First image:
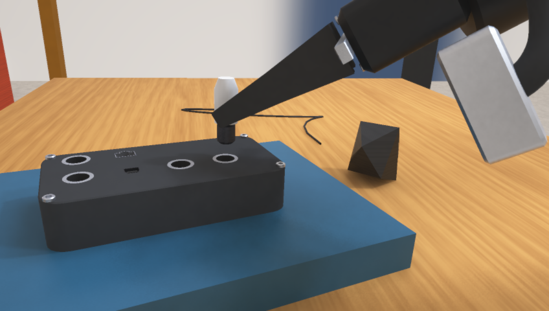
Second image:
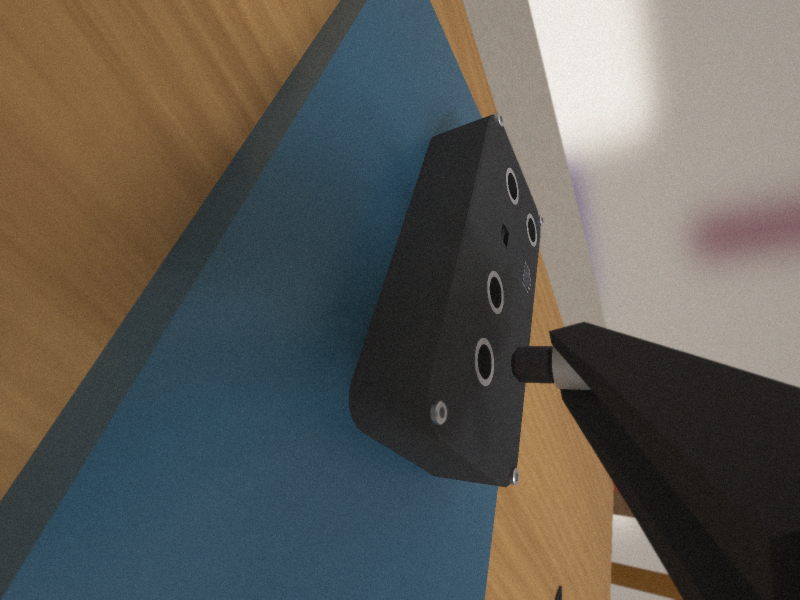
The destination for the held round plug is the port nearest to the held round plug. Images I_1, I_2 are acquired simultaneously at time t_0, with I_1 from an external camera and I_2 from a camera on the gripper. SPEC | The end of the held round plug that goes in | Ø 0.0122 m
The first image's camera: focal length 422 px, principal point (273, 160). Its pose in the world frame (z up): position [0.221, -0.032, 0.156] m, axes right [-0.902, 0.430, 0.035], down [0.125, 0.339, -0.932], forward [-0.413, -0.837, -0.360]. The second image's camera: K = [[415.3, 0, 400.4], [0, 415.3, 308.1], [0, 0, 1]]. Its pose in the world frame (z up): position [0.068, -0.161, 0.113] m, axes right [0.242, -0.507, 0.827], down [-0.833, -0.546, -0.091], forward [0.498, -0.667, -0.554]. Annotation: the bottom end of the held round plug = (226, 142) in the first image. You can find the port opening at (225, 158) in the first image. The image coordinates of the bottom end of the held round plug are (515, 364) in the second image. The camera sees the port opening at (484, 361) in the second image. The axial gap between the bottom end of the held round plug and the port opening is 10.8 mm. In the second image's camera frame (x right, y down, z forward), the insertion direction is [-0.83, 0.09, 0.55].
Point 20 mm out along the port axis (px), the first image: (225, 129)
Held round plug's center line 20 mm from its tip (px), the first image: (226, 113)
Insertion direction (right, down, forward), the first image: [-0.04, 0.93, 0.36]
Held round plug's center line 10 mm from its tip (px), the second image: (545, 364)
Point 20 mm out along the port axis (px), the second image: (542, 360)
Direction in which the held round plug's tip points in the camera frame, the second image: [-0.83, 0.07, 0.55]
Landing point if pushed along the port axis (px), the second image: (485, 364)
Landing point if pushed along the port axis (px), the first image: (226, 157)

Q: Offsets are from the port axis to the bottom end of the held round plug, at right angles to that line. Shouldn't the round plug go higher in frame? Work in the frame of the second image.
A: Yes

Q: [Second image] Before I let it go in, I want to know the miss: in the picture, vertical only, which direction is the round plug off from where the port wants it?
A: Down

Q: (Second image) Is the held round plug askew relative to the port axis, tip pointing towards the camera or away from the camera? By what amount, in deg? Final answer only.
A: 1° towards

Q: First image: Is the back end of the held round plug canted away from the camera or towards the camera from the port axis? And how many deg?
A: 1° away
